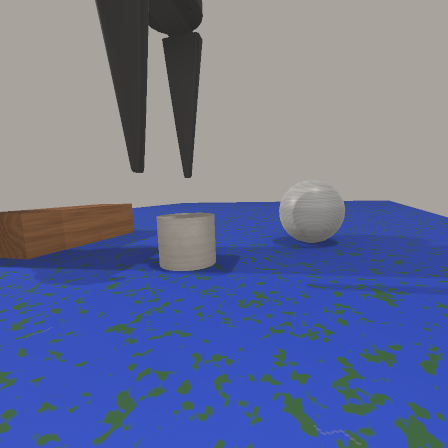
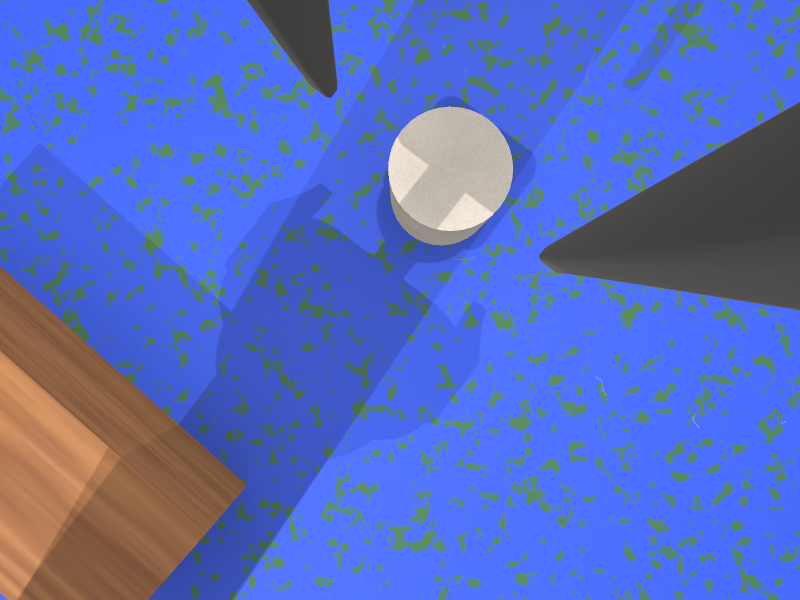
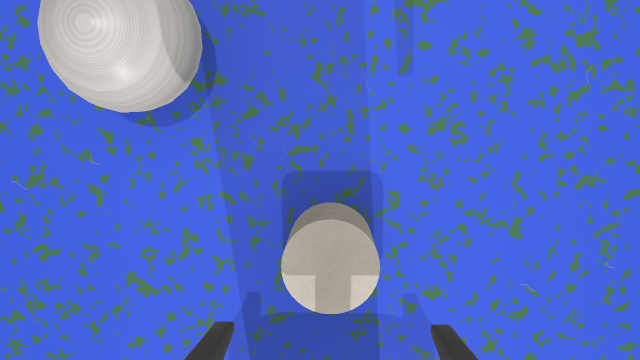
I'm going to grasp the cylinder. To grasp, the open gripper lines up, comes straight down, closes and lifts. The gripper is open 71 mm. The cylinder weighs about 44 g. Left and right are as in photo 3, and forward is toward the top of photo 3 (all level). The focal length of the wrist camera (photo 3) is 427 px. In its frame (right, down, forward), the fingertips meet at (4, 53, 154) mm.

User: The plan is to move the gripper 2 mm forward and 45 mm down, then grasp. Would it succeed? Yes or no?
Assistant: Yes

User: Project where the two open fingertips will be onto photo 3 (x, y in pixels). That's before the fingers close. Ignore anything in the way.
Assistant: (256, 274) and (408, 276)
